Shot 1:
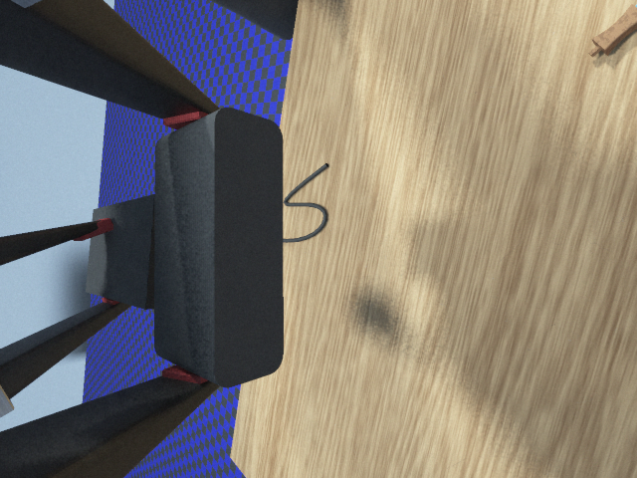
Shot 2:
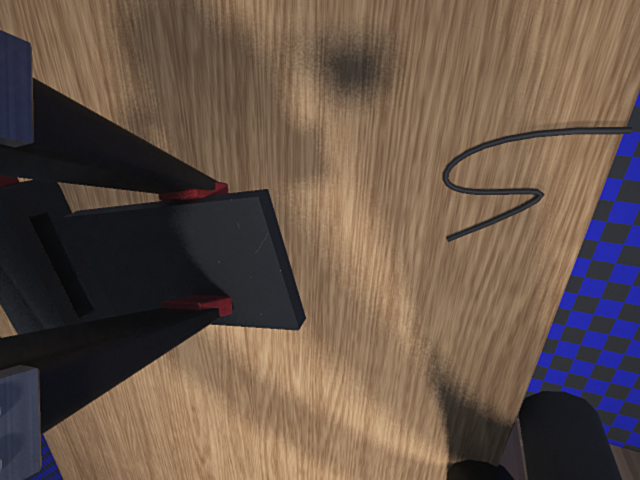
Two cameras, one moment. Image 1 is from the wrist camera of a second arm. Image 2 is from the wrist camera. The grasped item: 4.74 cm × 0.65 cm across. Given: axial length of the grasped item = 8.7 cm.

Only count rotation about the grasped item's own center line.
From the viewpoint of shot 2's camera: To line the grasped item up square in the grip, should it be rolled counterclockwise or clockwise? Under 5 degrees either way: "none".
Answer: clockwise
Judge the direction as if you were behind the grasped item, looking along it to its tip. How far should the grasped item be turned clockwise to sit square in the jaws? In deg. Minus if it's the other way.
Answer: 27
